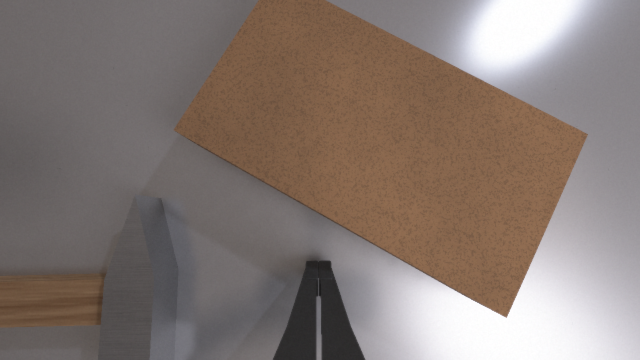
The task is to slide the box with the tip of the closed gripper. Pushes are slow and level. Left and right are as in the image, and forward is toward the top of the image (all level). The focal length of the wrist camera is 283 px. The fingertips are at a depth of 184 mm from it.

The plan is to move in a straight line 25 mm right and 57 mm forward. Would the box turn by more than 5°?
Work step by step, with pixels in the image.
The push goes from (318, 269) to (354, 182).
In the image, it goes mostly up.
The center of mass is at (374, 141). Projected to the push's height, it's at (370, 147).
The push's line passes through the center of mass.
Pushing up, through the center of mass, slides it with almost no turn.
Answer: No
